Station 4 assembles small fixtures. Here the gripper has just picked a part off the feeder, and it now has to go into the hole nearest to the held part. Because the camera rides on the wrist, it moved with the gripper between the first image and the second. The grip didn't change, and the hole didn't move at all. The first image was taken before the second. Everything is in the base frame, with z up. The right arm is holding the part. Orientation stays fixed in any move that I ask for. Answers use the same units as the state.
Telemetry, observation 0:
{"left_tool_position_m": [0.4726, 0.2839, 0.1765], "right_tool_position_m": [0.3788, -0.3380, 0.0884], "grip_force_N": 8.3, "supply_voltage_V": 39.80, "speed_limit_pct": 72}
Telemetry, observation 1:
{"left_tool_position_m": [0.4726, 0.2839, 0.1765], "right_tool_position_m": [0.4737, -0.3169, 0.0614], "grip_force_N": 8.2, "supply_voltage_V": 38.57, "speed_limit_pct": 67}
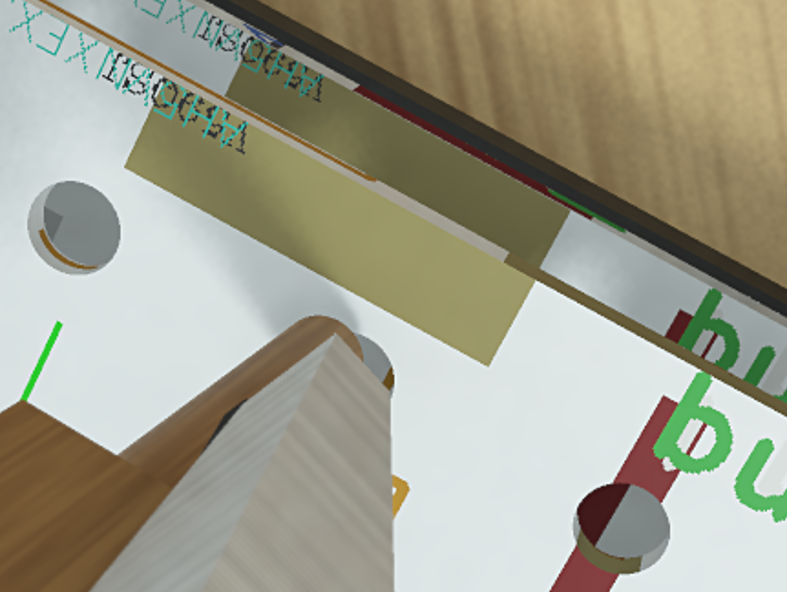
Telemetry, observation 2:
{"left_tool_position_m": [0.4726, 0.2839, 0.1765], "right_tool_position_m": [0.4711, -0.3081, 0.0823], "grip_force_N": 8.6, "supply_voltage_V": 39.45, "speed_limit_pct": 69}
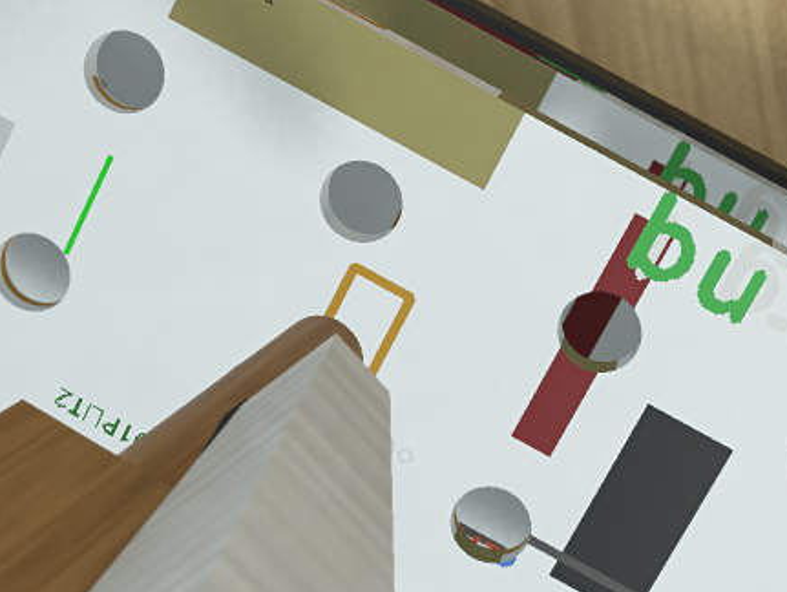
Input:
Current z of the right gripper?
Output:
0.0823 m
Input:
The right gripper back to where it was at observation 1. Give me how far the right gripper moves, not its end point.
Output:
[0.0026, -0.0088, -0.0209]
